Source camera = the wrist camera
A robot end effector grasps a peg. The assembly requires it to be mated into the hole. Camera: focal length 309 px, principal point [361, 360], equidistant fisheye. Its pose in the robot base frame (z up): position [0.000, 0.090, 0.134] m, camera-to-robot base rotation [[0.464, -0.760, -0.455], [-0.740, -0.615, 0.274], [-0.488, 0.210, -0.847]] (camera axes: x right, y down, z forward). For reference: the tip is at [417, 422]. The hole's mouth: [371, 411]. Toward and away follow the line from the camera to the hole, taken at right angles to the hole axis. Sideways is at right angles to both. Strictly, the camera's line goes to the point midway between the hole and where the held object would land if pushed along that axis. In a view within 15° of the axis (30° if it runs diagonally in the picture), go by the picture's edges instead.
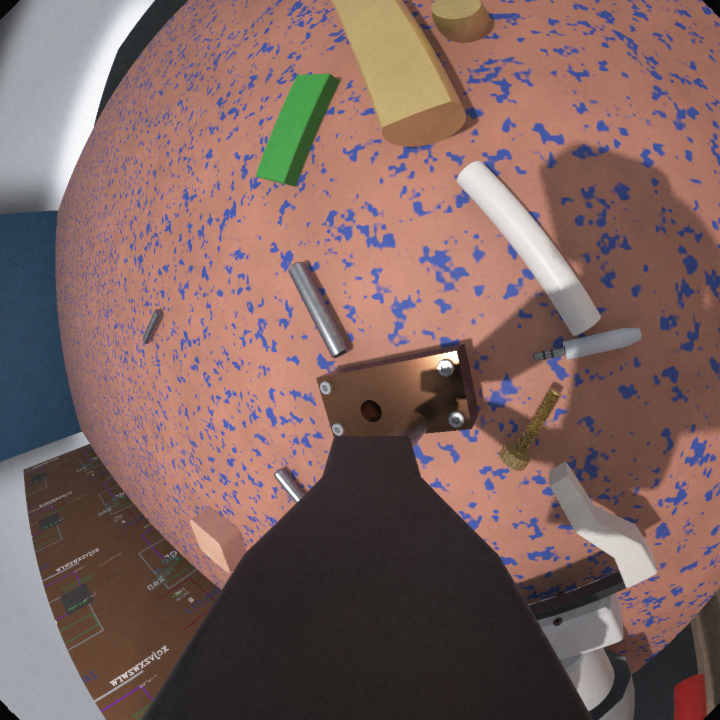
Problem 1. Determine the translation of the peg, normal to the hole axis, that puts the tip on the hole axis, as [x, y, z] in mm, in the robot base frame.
[-14.6, 19.6, 0.0]

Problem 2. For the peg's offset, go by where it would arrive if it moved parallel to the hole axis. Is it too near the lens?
Yes

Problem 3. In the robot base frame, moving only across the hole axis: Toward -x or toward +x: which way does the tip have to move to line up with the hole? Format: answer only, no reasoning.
-x

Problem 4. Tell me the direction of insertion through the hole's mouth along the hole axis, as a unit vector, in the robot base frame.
[0.00, 0.00, -1.00]

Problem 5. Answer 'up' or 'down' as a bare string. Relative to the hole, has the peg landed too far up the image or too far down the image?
down

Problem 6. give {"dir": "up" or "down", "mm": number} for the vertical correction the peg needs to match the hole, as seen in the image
{"dir": "up", "mm": 17.3}

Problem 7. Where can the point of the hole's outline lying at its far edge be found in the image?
[364, 417]

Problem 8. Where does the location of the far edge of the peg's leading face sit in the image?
[411, 427]

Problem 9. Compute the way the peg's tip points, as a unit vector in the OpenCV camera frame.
[0.49, -0.21, 0.85]

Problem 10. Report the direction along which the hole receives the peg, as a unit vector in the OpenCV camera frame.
[0.49, -0.21, 0.85]

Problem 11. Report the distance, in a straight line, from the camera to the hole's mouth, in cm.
14.2 cm

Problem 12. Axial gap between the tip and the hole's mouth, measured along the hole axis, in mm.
5.8 mm

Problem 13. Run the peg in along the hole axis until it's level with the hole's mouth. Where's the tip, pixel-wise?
[421, 417]

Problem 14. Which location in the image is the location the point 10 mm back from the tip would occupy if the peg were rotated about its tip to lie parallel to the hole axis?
[408, 432]
